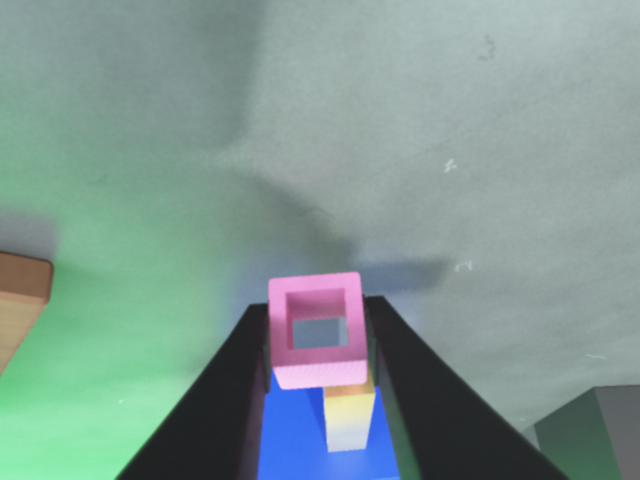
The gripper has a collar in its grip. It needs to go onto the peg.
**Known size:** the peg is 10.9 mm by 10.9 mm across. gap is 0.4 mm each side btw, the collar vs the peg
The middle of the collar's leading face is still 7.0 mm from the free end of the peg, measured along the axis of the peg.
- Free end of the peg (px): (347, 371)
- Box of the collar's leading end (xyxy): [277, 302, 366, 389]
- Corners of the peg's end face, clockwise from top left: (320, 350), (369, 345), (375, 393), (325, 398)
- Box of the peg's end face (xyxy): [320, 345, 375, 398]
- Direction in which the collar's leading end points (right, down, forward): [0.05, 0.46, 0.88]
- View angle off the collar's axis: 18.4°
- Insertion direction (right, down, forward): [0.02, 0.51, 0.86]
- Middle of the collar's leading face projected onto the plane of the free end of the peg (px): (321, 356)
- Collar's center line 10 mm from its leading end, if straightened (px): (319, 326)
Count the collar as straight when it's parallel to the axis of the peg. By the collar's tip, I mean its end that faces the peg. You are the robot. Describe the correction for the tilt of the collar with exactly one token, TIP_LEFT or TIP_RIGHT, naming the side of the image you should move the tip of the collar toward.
TIP_LEFT
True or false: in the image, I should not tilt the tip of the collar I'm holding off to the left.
False
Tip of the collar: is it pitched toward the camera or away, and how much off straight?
Away, 2.8°
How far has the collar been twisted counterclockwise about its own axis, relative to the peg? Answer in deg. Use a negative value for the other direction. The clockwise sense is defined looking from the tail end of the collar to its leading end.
-1.3
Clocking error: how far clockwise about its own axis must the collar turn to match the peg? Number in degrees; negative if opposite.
-1.3
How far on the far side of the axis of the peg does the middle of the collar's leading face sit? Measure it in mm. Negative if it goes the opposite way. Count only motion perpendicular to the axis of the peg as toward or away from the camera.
3.5
